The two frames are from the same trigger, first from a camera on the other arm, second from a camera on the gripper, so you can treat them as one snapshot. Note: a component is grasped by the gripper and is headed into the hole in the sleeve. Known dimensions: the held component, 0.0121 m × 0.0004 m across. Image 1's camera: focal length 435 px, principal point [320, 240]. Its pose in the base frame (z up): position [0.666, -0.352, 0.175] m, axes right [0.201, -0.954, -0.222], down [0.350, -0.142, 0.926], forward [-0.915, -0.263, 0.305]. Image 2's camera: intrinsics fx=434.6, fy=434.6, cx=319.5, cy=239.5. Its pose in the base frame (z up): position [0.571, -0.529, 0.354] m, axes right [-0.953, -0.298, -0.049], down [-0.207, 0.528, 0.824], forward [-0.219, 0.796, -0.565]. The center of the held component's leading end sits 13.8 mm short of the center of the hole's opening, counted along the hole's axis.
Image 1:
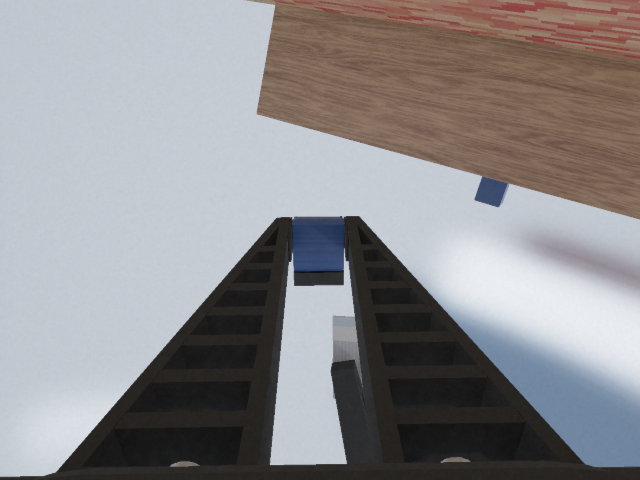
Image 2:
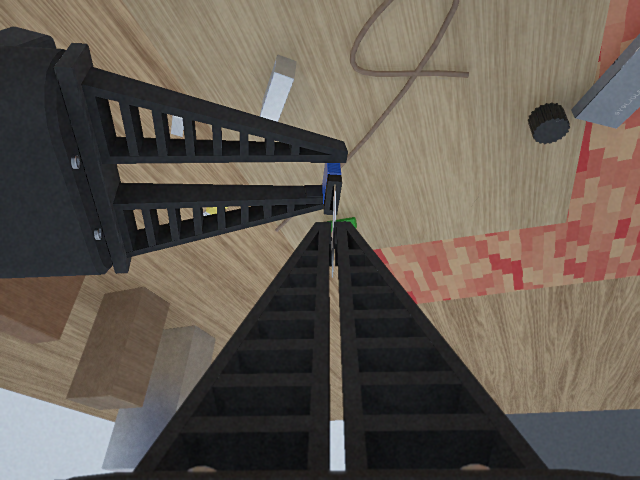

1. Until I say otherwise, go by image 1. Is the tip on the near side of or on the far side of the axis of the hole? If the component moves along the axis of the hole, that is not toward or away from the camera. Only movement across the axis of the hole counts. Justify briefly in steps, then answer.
Image 1: tip at [349, 316], hole at [318, 281]
Image 2: tip at [335, 197], hole at [332, 198]
Let g be the gap along the axis, d the offset away from image 1's camera, and s the offset to the right in image 1
s ≈ 10.9 mm
In image 1 it looks 12.9 mm out along the axis: 0.89 g - 0.45 d + 0.02 s = 12.9
In image 2 it looks 1.0 mm across the axis (right is positive): 0.99 d + 0.15 s = 1.0
Solving: g = 13.9 mm, d = -0.6 mm
Answer: near side

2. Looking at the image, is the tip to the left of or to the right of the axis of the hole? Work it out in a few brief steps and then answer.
Tip at [349, 316], hole at [318, 281]
Gap along the axis ≈ 13.8 mm
Pushed straight in, it lands at [349, 282]
Its miss has a component of 30.7 px right
Scale that way ≈ 2.81 px/mm
Offset = 30.7 / 2.81 = 10.9 mm
Answer: right

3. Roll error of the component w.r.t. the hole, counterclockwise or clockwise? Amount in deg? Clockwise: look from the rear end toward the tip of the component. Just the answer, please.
8° counterclockwise

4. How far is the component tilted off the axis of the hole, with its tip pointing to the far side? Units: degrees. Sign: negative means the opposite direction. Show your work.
Tip at [349, 316]
10 mm back along its center line: [348, 341]
If it were straight, that would be at [348, 340]
The difference has a component of 1.2 px to the near side
At about 1.54 px/mm, that's 1.2 / 1.54 = 0.8 mm
Its rear end leans asin(0.8 / 10) = 5° that way, so its tip points to the far side
Answer: 5
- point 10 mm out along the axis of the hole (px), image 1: [319, 306]
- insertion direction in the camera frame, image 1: [-0.01, -0.93, -0.36]
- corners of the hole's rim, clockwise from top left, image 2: [333, 186], [335, 186], [332, 210], [329, 210]
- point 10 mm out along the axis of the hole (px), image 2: [333, 213]
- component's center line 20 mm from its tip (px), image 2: [333, 232]
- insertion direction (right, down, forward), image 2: [-0.02, -0.67, 0.74]
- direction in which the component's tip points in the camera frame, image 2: [0.05, -0.67, 0.74]
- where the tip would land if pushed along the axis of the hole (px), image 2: [333, 176]
